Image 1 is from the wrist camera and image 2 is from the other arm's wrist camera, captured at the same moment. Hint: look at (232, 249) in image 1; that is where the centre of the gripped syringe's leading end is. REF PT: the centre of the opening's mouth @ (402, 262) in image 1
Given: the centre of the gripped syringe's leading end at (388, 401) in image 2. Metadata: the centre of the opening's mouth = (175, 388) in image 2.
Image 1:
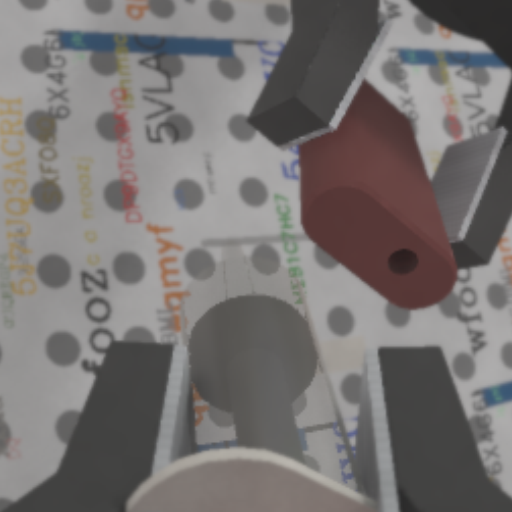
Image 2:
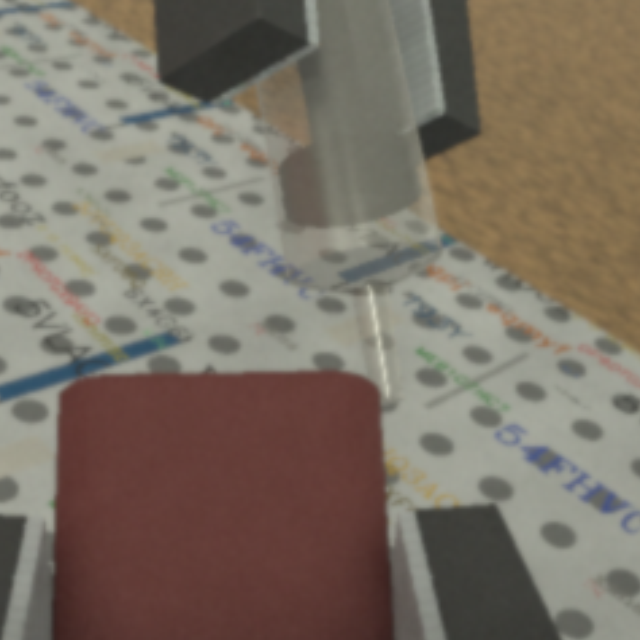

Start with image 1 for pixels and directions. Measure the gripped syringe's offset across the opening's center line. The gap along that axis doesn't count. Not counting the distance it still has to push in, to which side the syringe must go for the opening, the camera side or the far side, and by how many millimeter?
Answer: To the far side, 6 mm.
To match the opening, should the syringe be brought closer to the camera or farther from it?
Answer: Farther
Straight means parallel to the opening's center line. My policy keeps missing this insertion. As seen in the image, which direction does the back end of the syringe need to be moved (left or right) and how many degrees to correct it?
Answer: Left, 9 degrees
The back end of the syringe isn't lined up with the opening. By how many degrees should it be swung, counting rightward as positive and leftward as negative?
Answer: -9°
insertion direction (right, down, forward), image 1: [0.03, -0.31, 0.95]
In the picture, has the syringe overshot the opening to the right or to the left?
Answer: It has overshot to the left.
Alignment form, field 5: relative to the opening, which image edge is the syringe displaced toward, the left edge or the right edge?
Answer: Left edge
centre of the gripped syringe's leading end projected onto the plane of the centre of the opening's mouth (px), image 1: (232, 241)
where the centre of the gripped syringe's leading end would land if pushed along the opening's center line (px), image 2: (390, 422)
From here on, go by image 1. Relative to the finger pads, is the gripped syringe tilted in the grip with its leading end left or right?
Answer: left
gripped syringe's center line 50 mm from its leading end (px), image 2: (321, 32)
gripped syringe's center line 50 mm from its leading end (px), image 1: (273, 466)
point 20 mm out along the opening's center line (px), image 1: (417, 332)
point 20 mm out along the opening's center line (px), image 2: (175, 214)
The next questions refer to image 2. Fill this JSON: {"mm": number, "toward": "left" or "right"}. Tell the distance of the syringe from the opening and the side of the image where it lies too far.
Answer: {"mm": 23, "toward": "right"}
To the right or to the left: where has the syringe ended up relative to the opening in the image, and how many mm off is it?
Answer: To the right, 23 mm
